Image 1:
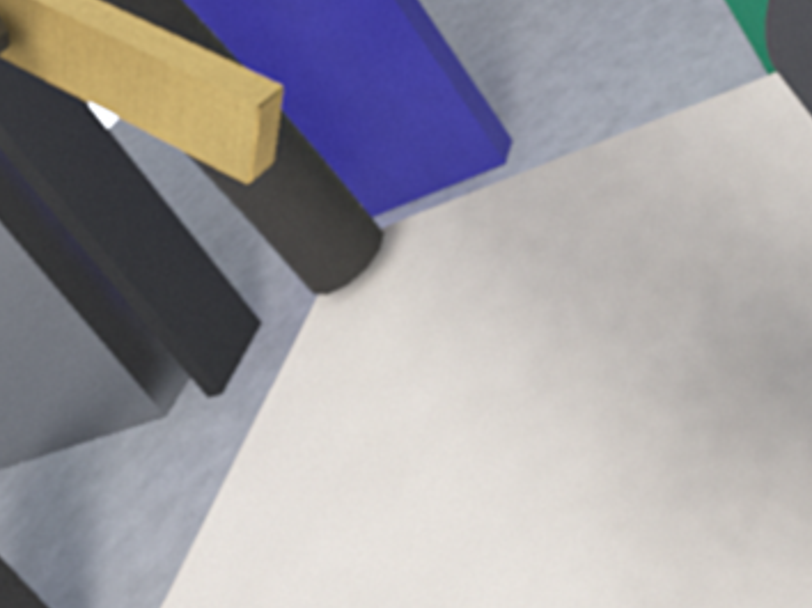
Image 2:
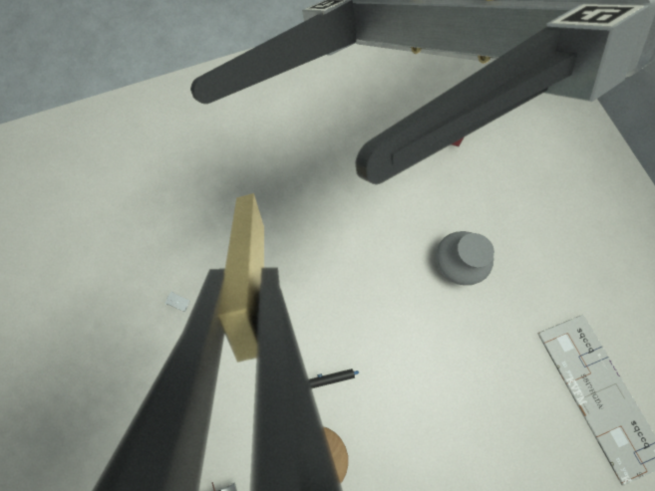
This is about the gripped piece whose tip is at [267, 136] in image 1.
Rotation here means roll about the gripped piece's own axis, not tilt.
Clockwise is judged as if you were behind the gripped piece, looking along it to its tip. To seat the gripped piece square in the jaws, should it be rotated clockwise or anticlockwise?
clockwise

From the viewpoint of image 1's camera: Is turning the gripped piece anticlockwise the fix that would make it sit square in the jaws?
yes

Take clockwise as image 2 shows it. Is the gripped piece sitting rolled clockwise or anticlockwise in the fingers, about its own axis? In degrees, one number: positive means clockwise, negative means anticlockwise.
-14
